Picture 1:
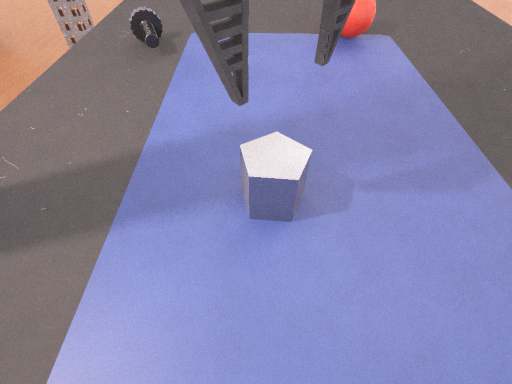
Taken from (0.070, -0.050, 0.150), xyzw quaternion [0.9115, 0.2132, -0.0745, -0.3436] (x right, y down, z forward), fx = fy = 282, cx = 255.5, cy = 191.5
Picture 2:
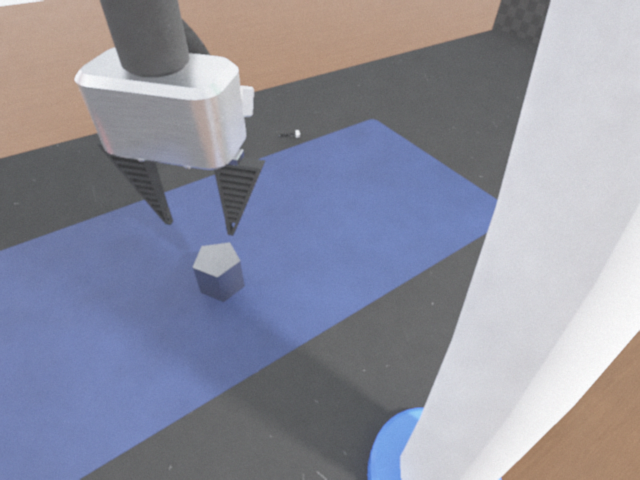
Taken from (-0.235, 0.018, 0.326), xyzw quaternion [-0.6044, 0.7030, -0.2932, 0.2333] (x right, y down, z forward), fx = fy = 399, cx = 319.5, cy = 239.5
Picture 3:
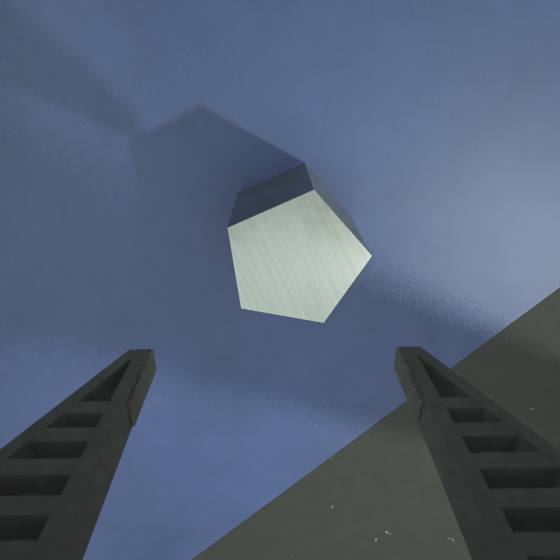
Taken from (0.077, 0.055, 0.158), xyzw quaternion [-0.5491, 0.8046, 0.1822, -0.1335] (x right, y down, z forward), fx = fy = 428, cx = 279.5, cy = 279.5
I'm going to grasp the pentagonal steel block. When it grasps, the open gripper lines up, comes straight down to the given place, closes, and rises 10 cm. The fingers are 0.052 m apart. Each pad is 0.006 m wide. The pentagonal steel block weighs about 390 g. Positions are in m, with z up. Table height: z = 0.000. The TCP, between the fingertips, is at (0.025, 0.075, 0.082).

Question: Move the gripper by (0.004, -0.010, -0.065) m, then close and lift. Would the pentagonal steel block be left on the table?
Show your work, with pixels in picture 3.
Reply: Open fingertips: (220, 226) and (370, 225)
Their height above the table: 0.017 m
Way in: clear.
The fingers overlap it by 0.023 m from their tips.
Width at the pads: 0.041 m
Once gripped, the pads press on it head-on.
Weight: about 390 g
Center of mass: (292, 240), 0.004 m horizontally from the middle of where it's gripped
The pads can hold that.
Answer: No

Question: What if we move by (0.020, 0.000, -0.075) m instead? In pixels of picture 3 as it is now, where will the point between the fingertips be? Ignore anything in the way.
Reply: (253, 187)
